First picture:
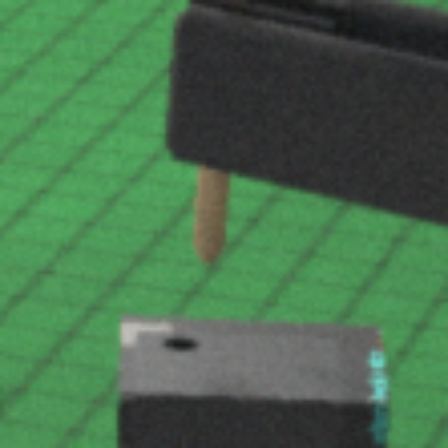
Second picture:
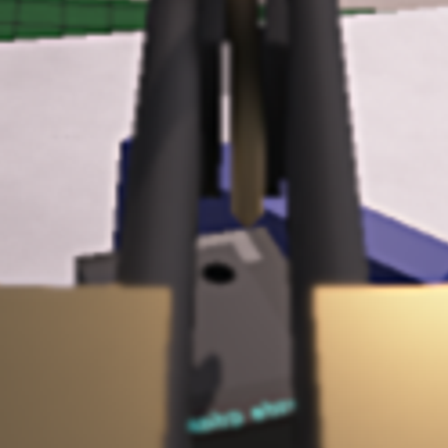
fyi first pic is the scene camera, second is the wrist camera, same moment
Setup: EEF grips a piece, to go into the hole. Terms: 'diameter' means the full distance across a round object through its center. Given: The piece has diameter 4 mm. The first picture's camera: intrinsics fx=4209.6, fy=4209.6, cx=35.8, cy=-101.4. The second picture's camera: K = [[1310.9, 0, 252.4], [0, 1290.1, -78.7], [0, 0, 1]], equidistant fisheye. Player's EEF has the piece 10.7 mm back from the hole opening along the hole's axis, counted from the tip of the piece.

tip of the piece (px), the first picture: (207, 261)
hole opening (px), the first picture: (180, 344)
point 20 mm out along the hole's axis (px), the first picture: (187, 194)
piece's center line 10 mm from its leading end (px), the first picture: (213, 191)
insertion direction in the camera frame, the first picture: [-0.03, 0.96, 0.26]
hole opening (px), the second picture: (218, 273)
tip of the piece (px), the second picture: (247, 222)
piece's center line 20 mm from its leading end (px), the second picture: (244, 96)
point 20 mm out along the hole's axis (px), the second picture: (235, 150)
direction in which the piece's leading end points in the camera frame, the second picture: [0.02, 0.87, 0.50]
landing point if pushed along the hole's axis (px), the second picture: (238, 286)
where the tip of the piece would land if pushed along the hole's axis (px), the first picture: (204, 340)

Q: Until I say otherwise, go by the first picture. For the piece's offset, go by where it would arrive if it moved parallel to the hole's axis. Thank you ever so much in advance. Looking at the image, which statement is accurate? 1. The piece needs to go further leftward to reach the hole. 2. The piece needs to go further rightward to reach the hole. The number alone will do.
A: 1

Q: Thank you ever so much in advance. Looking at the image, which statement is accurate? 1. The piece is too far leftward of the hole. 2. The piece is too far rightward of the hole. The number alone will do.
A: 2

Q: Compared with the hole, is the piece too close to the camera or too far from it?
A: Too far

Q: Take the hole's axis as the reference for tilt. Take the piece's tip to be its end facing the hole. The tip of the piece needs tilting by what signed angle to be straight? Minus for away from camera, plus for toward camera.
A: +9°

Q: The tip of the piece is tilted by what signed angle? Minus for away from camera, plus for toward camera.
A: -9°

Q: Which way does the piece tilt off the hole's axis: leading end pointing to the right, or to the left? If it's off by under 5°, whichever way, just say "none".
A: none

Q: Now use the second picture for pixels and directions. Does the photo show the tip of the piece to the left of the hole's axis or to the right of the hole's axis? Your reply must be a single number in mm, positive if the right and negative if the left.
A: 2.8

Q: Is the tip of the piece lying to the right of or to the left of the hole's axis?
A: right
